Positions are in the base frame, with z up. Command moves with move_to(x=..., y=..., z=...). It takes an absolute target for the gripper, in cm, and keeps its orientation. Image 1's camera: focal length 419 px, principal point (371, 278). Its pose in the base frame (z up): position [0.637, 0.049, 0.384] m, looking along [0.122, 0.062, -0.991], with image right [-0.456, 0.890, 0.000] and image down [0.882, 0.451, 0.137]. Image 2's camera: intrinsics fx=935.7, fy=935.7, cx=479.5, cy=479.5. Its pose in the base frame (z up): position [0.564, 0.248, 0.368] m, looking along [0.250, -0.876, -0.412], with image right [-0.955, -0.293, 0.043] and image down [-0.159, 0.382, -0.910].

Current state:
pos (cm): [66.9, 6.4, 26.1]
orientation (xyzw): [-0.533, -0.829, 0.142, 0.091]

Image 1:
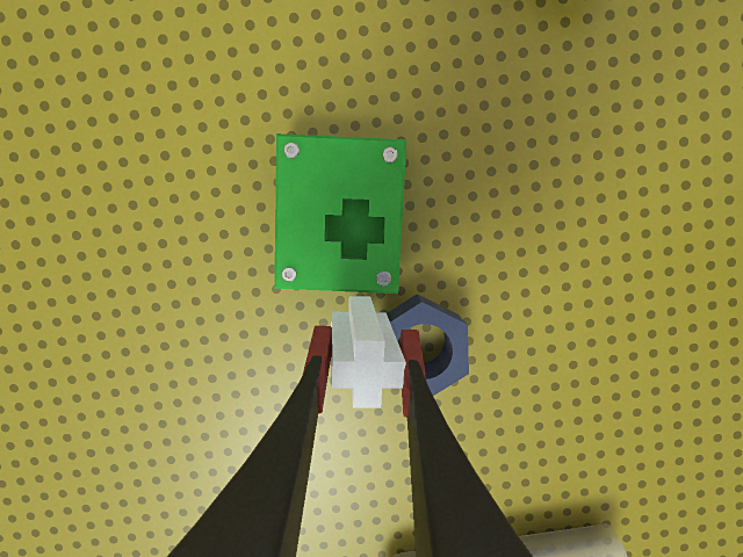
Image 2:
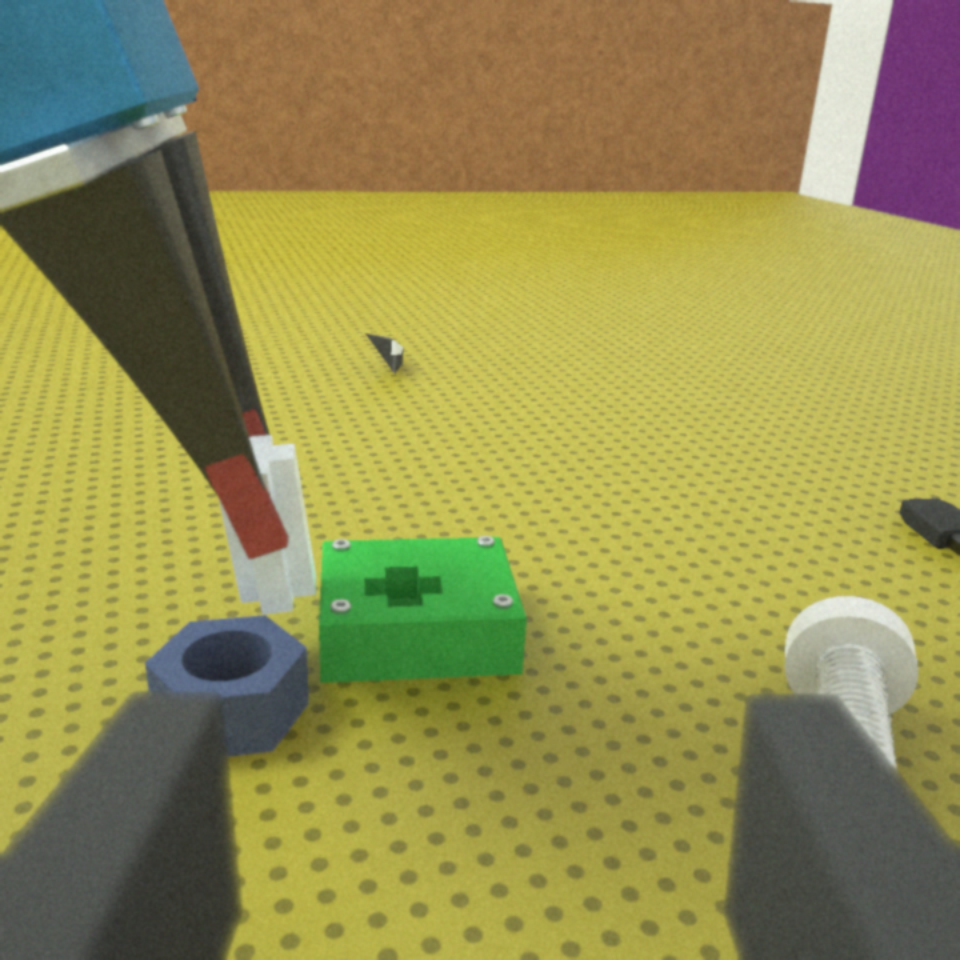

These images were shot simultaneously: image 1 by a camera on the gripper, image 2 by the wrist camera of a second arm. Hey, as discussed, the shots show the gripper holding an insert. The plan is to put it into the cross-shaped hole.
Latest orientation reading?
[-0.533, -0.829, 0.142, 0.091]

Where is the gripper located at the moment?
[66.9, 6.4, 26.1]

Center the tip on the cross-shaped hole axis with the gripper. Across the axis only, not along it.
move_to(x=64.1, y=4.8, z=26.1)
